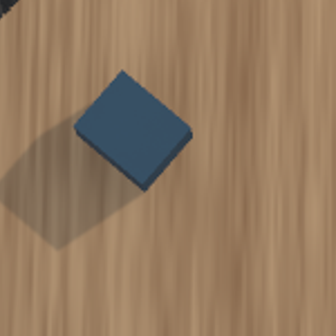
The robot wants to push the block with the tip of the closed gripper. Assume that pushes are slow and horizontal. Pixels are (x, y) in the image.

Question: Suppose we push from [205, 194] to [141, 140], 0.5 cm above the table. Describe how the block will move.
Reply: It slides along with almost no turn.
